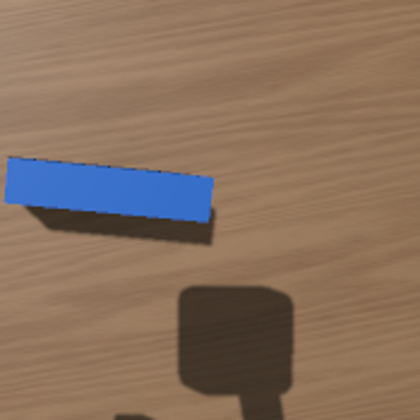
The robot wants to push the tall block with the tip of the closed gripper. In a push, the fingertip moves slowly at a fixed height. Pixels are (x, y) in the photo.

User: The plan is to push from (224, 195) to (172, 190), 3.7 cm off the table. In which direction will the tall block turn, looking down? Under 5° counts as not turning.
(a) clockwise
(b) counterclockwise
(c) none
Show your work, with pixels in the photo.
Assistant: In the photo, it goes mostly left.
The center of mass is at (95, 185).
The push's line passes through the center of mass.
Pushing left, through the center of mass, slides it with almost no turn.
Answer: c
